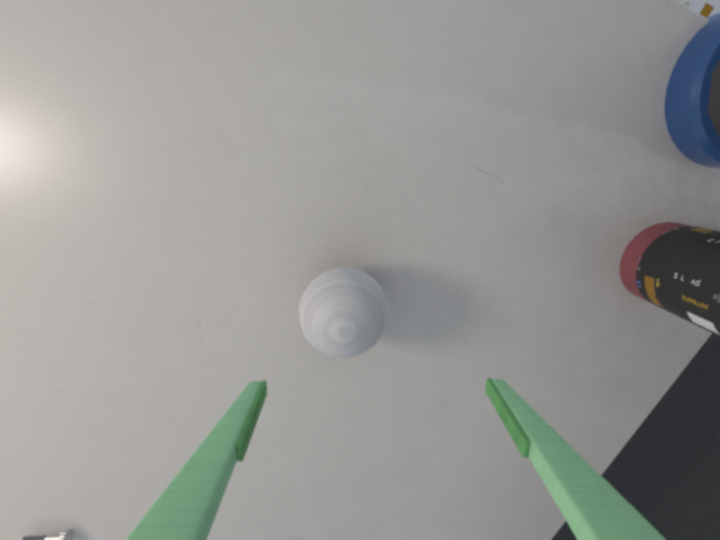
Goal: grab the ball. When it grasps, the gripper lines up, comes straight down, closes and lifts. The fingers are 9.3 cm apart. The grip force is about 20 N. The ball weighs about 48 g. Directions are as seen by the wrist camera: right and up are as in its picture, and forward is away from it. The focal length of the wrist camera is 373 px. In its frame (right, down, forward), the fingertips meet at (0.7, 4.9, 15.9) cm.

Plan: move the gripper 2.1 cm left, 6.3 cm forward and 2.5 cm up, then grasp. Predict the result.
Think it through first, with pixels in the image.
Open fingertips: (257, 310) and (414, 309)
Their height above the table: 2.9 cm
Way in: clear.
The fingers overlap it by 2.5 cm from their tips.
Width at the pads: 5.3 cm
Once gripped, the pads press on it about 10° from head-on.
Weight: about 48 g
Center of mass: (344, 312), 0.3 cm horizontally from the middle of where it's gripped
The pads can hold that.
Answer: It's held firmly, and lifts cleanly.

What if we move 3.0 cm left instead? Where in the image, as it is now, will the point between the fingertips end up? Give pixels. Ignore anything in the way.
(307, 385)

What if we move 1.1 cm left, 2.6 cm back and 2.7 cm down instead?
(349, 483)

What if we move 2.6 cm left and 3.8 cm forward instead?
(323, 363)

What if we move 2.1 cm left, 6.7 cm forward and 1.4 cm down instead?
(337, 374)
